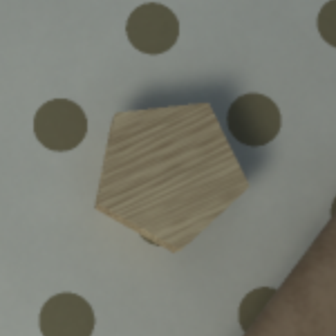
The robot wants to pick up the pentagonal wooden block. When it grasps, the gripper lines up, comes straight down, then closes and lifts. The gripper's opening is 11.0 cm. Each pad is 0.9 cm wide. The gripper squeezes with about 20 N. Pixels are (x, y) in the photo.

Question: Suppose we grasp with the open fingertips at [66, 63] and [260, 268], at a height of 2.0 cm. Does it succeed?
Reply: No.
